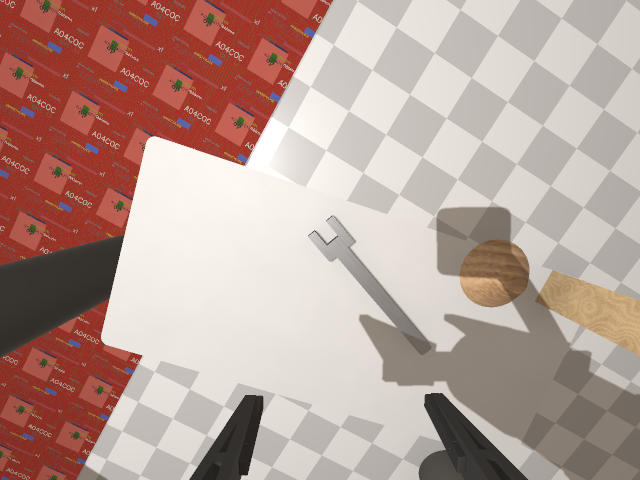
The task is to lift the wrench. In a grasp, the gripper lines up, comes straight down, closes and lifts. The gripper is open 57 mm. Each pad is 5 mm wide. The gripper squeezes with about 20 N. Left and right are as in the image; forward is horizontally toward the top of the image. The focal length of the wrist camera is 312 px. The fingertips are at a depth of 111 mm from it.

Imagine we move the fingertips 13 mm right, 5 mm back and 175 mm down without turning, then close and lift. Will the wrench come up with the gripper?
No.

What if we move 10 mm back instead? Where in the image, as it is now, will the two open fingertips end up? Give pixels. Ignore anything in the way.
(264, 426) and (422, 425)

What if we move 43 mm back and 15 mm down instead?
(272, 468) and (406, 466)

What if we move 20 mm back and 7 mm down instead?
(268, 436) and (415, 434)

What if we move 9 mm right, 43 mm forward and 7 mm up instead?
(285, 290) and (468, 289)
